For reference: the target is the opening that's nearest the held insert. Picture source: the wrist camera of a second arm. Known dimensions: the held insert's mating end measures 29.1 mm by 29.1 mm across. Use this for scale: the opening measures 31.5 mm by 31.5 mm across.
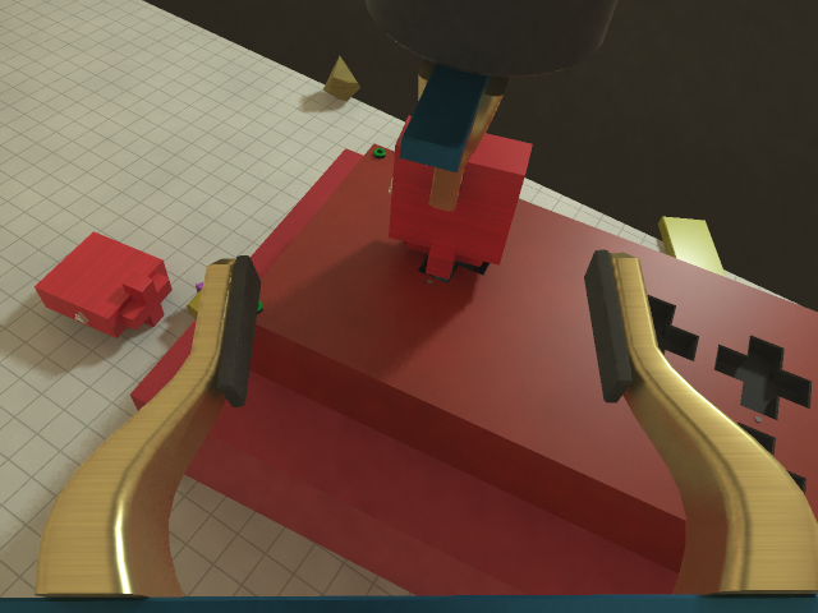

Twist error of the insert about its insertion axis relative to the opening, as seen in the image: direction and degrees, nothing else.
counterclockwise 10°

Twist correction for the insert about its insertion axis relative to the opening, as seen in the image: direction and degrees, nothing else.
clockwise 10°

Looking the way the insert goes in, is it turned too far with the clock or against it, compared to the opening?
Against it

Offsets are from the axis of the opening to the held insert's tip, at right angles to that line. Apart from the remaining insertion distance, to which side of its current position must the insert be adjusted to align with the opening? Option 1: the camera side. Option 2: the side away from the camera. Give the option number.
2

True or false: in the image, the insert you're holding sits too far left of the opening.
True
